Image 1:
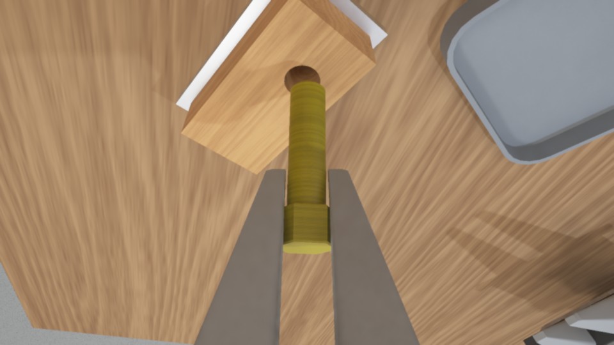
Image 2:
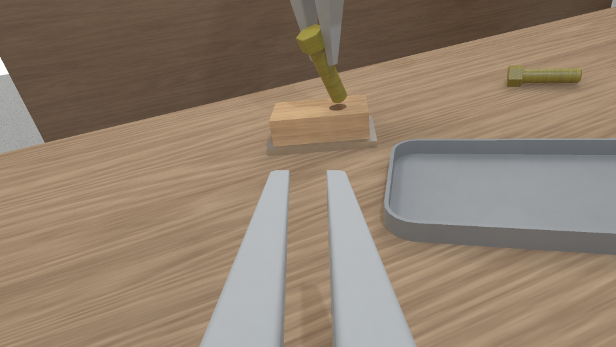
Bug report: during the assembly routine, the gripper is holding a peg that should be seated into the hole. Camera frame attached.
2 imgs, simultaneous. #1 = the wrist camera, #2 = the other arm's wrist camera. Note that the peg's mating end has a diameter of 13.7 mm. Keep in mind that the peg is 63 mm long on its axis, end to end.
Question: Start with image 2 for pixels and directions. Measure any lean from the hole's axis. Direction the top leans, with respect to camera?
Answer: Toward the camera.

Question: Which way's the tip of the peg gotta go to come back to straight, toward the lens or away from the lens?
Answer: Toward

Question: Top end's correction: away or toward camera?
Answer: away

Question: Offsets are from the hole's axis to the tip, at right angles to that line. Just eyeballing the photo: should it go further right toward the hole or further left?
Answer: It should go further left.

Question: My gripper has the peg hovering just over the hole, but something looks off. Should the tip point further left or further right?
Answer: Further left.

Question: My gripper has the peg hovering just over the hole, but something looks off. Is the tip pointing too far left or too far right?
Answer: Too far right.

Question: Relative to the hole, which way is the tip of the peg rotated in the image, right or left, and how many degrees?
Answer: Right, 17.2 degrees

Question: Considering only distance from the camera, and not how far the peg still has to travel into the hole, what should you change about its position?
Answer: Move it farther from the camera

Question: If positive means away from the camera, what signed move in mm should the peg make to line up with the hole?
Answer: +0.9 mm

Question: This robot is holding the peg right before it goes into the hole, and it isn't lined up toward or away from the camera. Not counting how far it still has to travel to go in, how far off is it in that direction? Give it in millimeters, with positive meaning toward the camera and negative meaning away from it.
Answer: +0.9 mm
